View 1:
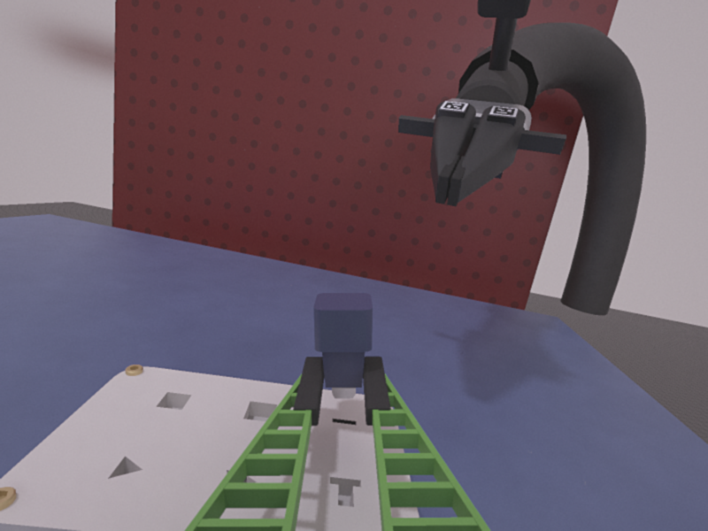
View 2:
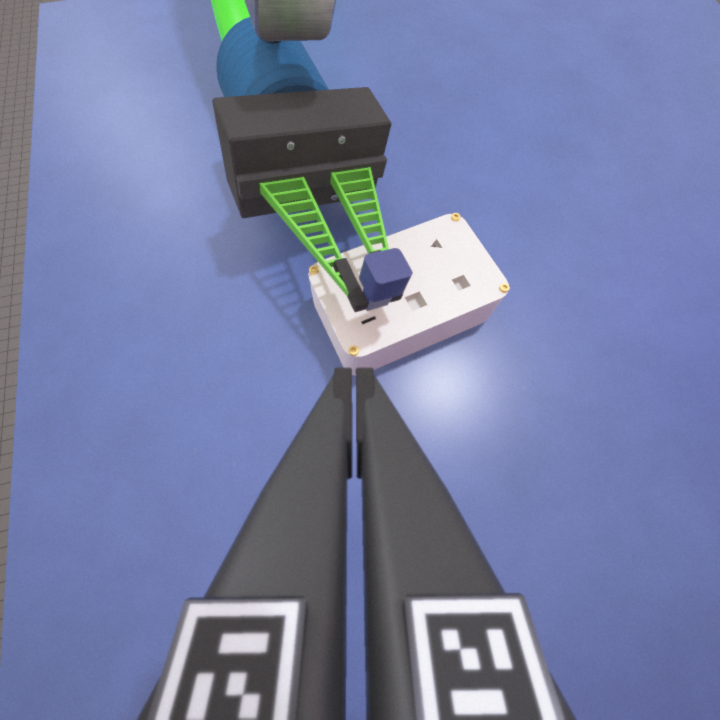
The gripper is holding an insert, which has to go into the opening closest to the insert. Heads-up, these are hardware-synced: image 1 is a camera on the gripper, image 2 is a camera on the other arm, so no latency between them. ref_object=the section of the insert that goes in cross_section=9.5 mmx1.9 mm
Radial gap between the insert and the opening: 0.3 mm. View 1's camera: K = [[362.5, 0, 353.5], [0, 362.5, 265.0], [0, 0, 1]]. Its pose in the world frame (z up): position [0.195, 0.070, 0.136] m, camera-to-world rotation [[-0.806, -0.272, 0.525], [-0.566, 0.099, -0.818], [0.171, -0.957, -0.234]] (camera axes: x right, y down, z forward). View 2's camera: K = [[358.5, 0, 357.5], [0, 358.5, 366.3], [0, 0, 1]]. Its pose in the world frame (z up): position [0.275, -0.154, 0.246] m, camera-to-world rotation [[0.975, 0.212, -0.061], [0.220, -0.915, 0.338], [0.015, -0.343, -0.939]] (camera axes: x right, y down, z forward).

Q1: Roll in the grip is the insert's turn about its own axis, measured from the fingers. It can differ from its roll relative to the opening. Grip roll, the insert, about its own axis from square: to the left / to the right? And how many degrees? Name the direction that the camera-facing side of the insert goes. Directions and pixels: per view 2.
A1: 0°

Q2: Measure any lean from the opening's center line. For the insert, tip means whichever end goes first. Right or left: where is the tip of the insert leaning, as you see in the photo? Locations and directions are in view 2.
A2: left

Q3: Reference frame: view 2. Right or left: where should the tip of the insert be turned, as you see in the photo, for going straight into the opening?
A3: right

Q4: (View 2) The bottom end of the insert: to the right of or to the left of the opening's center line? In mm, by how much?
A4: 1.5 mm right

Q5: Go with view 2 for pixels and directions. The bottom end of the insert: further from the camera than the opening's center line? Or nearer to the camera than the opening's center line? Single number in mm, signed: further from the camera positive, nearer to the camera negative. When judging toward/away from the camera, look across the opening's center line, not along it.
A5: 1.7

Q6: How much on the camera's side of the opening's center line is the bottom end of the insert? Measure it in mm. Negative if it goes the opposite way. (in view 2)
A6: -1.7

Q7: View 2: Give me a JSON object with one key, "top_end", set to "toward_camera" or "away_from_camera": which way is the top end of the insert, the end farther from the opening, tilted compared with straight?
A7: {"top_end": "away_from_camera"}

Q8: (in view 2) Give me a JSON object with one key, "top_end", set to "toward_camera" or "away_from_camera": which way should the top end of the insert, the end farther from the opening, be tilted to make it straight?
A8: {"top_end": "toward_camera"}
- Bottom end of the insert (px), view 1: (343, 397)
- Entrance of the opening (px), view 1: (344, 421)
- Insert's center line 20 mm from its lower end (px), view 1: (343, 352)
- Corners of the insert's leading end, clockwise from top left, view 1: (334, 396), (352, 396), (352, 398), (334, 398)
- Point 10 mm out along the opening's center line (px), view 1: (348, 401)
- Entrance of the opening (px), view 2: (368, 320)
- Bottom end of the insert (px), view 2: (372, 309)
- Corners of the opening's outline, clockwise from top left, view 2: (360, 321), (374, 315), (376, 319), (362, 324)
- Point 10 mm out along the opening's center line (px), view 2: (369, 312)
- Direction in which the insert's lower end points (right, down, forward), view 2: [-0.17, 0.40, 0.90]
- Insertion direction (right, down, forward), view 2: [-0.02, 0.34, 0.94]
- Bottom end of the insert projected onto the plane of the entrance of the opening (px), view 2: (371, 318)
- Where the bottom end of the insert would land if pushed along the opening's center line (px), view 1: (339, 422)

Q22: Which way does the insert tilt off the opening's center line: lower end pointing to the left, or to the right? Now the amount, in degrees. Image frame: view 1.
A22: 10° right

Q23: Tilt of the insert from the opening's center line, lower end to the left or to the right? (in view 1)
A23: Right
